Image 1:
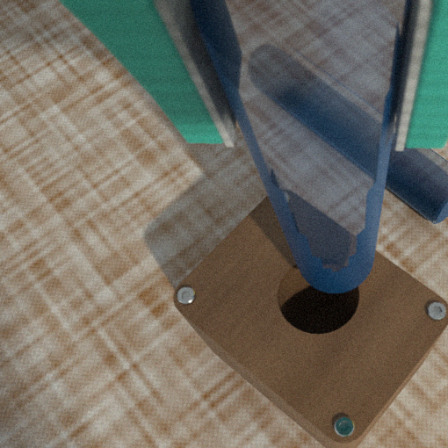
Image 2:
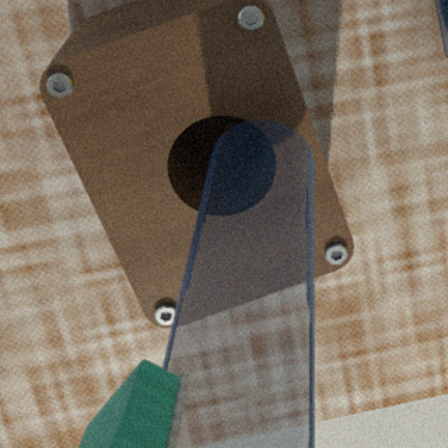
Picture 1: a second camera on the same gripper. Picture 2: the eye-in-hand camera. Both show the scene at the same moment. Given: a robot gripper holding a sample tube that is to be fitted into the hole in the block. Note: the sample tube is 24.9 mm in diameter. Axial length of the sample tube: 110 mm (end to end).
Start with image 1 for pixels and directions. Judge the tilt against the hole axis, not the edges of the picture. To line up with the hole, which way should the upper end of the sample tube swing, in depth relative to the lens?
Away from the lens

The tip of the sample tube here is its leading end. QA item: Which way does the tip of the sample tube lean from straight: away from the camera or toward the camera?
The tip leans 10° away from the camera.

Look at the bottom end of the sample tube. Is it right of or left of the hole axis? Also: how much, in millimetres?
Right, 6.1 mm

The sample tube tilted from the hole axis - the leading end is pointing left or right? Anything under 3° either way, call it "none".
none

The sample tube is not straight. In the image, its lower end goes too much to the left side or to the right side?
right

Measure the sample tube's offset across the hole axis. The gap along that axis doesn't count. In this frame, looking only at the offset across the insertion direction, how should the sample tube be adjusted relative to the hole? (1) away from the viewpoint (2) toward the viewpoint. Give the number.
2
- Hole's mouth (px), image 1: (318, 294)
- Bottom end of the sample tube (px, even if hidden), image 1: (335, 256)
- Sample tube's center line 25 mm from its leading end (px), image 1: (332, 230)
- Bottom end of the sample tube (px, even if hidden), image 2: (262, 163)
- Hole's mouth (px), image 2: (222, 166)
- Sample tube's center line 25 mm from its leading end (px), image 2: (256, 221)
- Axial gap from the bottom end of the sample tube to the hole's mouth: 10.6 mm
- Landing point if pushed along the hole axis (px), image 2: (260, 148)
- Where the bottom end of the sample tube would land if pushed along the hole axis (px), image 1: (335, 270)

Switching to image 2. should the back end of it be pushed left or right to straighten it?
right

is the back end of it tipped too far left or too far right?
left
